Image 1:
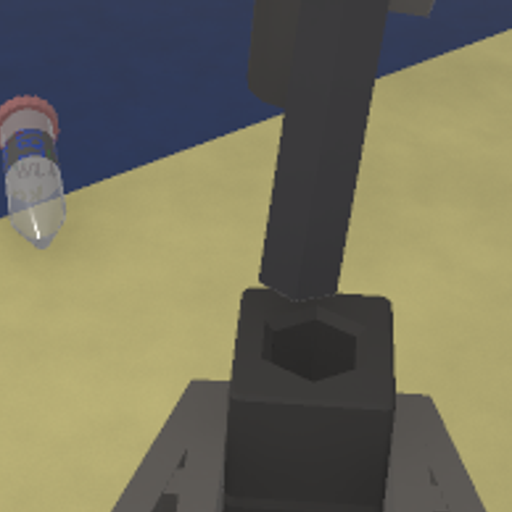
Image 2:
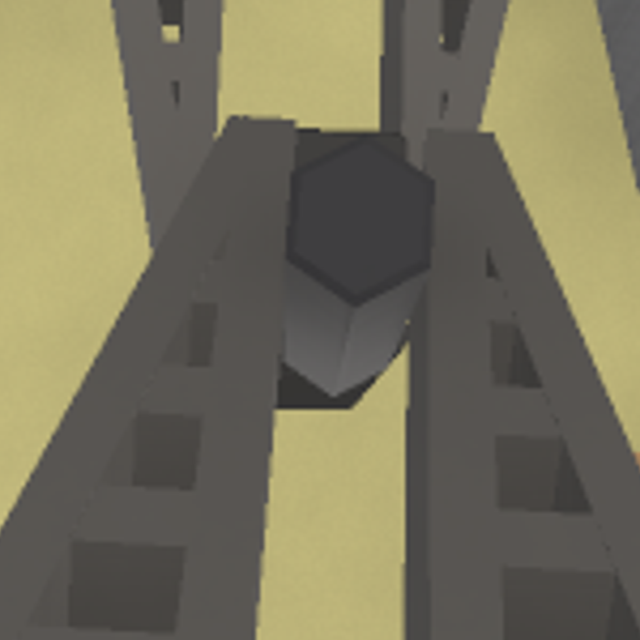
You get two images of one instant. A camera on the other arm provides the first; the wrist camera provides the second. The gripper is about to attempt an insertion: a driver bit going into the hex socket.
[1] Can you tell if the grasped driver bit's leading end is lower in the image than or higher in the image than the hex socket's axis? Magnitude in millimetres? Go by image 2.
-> 7.5 mm lower
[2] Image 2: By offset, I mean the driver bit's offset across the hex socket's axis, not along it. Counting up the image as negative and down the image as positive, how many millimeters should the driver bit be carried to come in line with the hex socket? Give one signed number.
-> -7.5 mm
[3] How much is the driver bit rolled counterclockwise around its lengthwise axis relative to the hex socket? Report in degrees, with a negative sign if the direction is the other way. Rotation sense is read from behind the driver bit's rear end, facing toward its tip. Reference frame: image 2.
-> -3
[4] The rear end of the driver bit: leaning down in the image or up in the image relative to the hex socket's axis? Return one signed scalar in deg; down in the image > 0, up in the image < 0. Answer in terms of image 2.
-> +2
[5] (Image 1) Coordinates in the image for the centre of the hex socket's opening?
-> (315, 342)
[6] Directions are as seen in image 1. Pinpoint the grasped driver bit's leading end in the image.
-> (298, 279)
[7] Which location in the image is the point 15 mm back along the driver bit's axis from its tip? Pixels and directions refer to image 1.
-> (319, 152)
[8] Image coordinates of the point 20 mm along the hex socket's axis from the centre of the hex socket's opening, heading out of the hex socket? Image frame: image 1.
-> (329, 167)
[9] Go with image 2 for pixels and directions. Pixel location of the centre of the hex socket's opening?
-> (311, 237)
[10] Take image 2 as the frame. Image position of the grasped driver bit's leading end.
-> (337, 333)
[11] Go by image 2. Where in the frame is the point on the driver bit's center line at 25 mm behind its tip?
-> (346, 290)
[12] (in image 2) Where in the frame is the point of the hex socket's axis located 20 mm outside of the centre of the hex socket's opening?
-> (336, 184)
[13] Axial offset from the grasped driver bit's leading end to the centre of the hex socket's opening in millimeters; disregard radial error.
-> 1.9 mm
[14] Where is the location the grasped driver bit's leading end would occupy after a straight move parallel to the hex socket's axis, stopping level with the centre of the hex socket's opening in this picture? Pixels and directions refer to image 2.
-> (335, 337)
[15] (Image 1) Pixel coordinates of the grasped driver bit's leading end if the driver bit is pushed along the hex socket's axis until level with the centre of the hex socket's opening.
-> (297, 294)
